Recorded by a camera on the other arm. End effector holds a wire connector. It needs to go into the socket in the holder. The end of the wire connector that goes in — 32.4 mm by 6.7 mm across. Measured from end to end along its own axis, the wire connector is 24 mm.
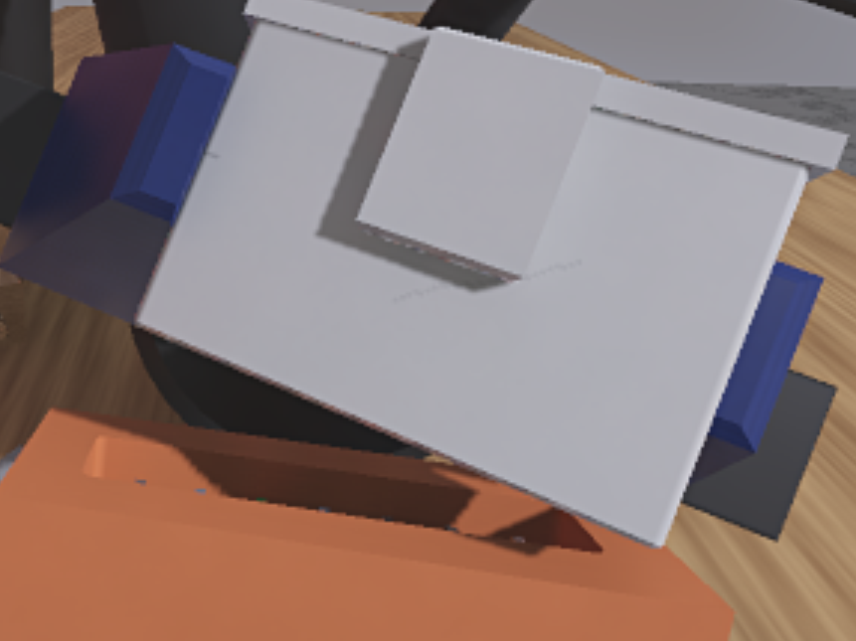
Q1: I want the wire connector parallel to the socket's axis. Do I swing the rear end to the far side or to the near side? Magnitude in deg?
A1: Near side, 15 deg
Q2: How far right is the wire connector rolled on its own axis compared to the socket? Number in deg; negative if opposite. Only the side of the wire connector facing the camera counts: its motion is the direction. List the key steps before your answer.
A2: Across its leading end, its midline runs from (144, 326) to (644, 542)
Matched to the socket, that would run from (133, 325) to (616, 526)
So it's rolled about 14° left
Answer: -14
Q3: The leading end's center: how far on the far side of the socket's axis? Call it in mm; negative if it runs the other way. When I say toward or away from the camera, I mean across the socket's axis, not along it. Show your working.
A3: Leading end at (367, 422), socket at (327, 489)
Gap along the axis ≈ 5.6 mm
Pushed straight in, it lands at (354, 504)
Its miss has a component of 8.5 px to the near side
Scale that way ≈ 6.17 px/mm
Offset = 8.5 / 6.17 = 1.4 mm
Answer: -1.4
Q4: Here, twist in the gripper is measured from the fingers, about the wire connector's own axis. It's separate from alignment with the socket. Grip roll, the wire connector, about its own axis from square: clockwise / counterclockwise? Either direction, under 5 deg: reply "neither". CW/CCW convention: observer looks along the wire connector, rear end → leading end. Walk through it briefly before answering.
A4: Across its leading end, its midline runs from (144, 326) to (644, 542)
Square in the fingers, that would run from (134, 325) to (622, 529)
So it's rolled about 12° clockwise
Answer: Clockwise
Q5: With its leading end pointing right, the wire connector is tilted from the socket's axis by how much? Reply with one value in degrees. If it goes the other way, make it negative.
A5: -13
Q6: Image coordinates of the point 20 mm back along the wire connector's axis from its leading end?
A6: (482, 134)
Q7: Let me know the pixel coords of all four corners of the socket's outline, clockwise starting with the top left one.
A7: (97, 435), (562, 503), (608, 555), (79, 474)
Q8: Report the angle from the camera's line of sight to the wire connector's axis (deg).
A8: 87 deg
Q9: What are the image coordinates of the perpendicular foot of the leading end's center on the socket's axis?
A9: (338, 410)
